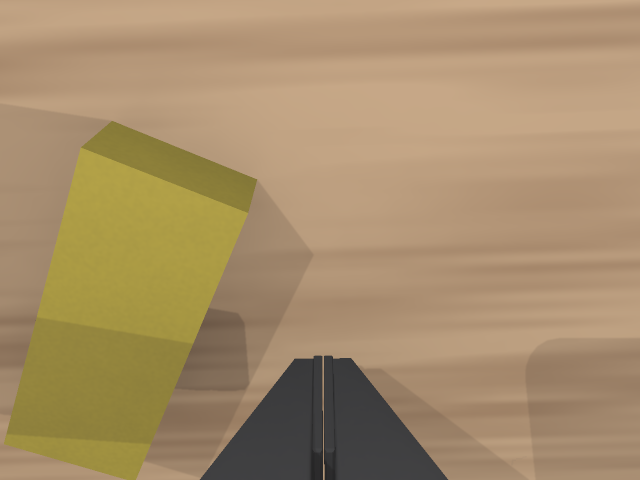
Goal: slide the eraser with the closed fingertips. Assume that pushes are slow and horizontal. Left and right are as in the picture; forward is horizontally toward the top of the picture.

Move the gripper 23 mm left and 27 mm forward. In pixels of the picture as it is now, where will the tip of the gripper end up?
(157, 240)

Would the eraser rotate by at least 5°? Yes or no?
Yes
